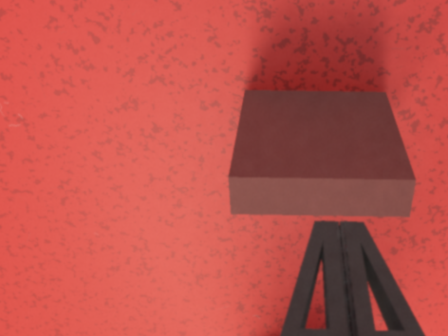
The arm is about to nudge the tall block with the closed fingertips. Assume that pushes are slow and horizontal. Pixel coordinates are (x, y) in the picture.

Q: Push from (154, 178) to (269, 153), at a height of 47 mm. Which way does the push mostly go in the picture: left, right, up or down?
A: right

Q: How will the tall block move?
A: It slides, and turns clockwise by about 5° (seen from above).
